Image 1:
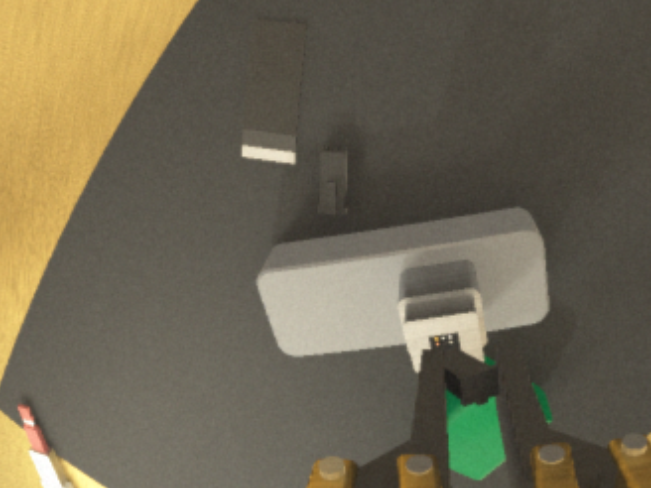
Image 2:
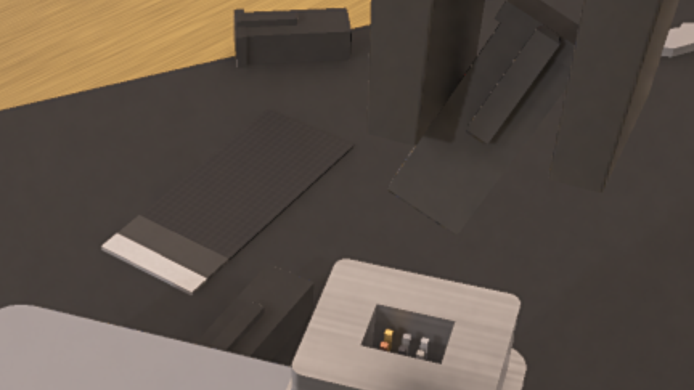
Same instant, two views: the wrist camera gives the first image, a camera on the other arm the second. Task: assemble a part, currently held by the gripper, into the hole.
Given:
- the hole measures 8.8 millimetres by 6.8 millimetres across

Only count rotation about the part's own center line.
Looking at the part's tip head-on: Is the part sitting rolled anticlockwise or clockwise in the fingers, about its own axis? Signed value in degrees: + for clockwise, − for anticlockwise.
7

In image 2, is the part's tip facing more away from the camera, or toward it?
away

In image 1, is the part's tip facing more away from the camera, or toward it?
away

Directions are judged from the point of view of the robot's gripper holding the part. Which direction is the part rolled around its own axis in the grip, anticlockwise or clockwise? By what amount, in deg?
anticlockwise, 7°
